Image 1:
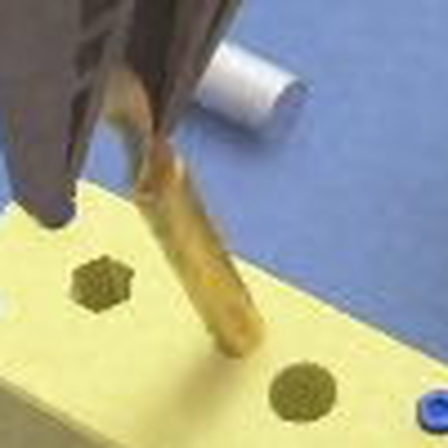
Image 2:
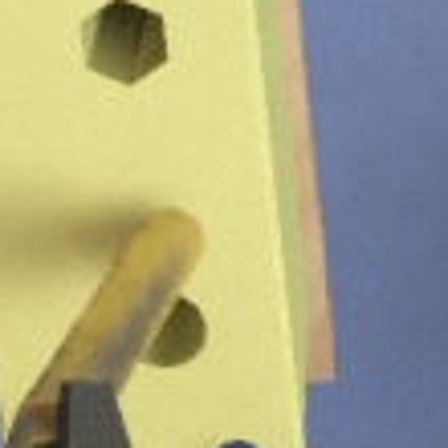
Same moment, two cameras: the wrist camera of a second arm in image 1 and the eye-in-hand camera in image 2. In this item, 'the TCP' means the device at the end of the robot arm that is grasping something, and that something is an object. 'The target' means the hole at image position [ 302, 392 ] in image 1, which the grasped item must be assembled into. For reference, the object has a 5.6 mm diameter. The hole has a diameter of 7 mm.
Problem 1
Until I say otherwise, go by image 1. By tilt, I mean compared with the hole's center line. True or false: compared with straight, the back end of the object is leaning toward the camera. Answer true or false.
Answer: true
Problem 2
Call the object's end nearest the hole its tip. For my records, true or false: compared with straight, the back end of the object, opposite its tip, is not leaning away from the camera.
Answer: True
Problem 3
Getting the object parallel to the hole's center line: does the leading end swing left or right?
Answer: Left
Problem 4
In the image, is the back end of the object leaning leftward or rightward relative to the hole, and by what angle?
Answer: Leftward, 8°
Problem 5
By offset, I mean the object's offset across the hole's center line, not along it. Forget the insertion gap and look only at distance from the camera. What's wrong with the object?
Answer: Too far from the camera.
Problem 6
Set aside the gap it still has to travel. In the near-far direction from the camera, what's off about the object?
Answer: It's too far from the camera.
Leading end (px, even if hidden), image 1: (241, 335)
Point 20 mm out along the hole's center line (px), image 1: (284, 278)
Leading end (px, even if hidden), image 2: (173, 236)
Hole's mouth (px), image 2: (163, 330)
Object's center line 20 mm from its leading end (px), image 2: (106, 344)
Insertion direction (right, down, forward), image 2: [0.14, -0.40, 0.90]
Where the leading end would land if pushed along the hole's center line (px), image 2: (174, 232)
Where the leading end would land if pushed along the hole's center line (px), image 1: (241, 339)
